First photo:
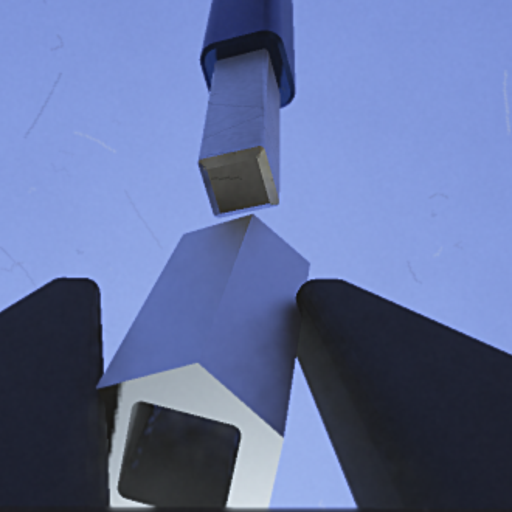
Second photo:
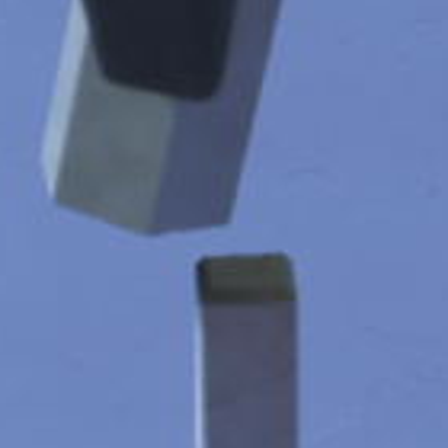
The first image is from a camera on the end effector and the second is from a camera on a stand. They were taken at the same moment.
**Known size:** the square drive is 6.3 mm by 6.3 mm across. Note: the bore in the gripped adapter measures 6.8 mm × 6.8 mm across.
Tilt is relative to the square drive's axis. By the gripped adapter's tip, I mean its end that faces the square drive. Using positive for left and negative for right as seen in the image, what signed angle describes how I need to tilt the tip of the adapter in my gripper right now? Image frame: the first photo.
5°
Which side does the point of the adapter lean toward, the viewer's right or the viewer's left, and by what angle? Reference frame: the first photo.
The viewer's right, 5°
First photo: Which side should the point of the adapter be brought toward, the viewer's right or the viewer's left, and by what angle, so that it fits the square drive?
The viewer's left, 5°
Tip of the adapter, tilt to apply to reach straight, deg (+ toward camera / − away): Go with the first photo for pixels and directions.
12°
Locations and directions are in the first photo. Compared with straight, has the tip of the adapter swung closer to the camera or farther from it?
farther
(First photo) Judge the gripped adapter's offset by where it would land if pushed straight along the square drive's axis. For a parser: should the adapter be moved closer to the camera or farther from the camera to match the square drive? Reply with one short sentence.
It should be moved closer to the camera.
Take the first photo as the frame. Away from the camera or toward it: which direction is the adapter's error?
Away from the camera.
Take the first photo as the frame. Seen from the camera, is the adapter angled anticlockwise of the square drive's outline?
No
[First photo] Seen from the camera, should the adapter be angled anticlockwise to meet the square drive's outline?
Yes
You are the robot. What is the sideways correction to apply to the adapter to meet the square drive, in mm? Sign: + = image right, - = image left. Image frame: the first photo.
-0.7 mm
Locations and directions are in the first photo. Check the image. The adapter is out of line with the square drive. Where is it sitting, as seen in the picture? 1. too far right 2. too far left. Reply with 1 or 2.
1
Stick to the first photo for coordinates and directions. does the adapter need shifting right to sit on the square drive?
no
